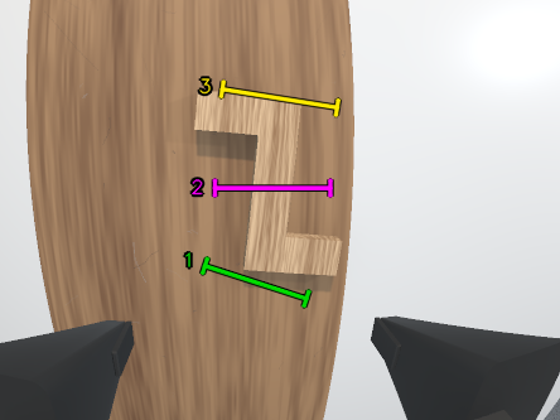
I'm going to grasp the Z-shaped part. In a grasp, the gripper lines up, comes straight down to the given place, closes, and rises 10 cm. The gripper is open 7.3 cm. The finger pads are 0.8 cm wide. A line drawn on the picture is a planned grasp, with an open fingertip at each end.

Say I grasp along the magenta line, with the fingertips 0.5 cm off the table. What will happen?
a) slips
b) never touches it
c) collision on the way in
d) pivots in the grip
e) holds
e
